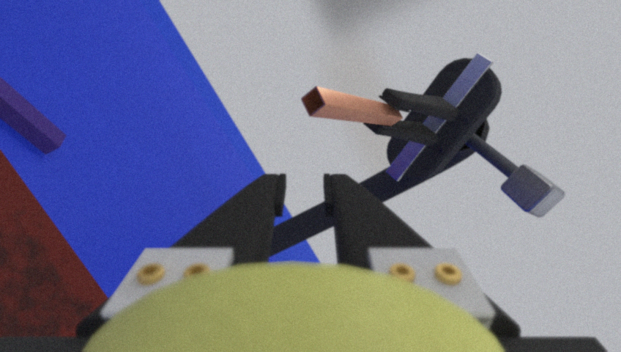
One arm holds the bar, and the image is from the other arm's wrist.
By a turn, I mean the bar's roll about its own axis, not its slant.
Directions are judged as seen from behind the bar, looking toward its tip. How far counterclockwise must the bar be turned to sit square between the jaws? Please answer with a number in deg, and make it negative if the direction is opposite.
-22

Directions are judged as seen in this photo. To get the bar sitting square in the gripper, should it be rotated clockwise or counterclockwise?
counterclockwise

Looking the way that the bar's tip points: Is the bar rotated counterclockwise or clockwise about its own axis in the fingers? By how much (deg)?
22° counterclockwise
